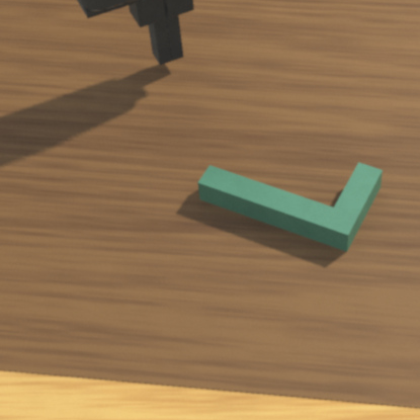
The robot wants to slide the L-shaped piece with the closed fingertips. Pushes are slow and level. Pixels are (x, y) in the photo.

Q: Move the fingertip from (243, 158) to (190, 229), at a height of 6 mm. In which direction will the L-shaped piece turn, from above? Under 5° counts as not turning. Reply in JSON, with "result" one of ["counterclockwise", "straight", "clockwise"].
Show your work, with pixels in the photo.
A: In the photo, it goes mostly down.
The center of mass is at (300, 204).
The push's line passes left of the center of mass.
Pushing down, left of the center of mass, turns it counterclockwise.
Answer: {"result": "counterclockwise"}
